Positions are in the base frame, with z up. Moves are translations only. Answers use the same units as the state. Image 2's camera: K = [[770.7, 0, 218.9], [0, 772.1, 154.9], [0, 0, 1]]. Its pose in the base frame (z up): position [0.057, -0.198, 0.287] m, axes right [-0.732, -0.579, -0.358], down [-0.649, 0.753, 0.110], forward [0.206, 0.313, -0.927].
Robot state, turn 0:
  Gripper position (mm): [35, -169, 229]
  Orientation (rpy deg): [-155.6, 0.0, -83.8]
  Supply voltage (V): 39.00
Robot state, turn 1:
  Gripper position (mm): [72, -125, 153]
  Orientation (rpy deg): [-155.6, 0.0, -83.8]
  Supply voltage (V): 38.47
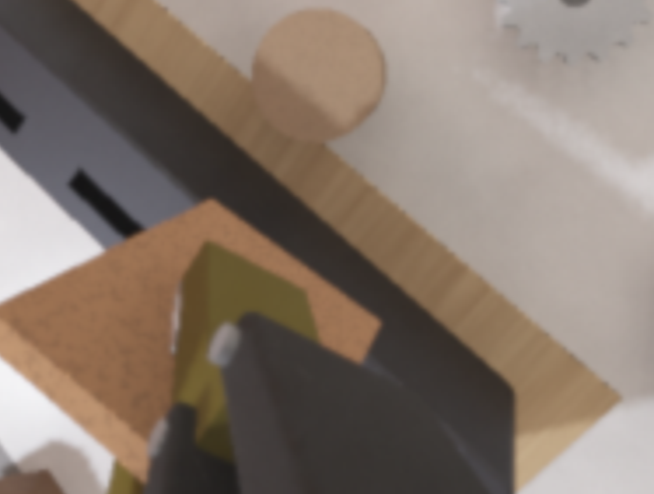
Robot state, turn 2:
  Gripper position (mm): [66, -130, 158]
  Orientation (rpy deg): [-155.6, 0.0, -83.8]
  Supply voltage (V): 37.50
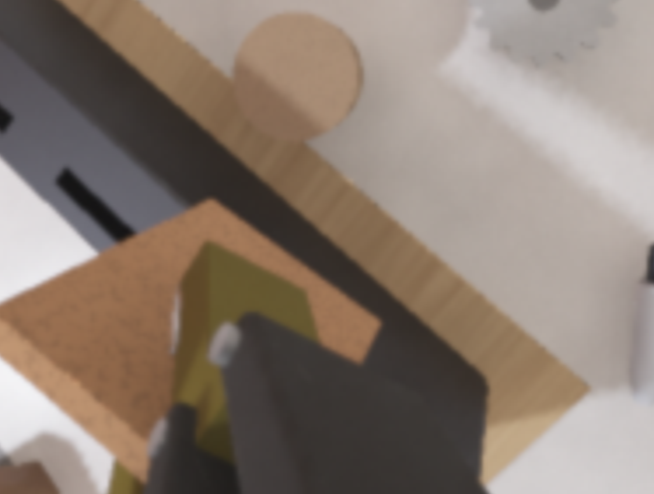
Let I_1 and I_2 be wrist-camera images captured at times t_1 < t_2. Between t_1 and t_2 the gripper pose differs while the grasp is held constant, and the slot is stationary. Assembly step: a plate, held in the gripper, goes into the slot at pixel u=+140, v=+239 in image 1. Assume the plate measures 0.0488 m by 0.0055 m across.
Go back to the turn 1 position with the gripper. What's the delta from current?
[6, 5, -5]
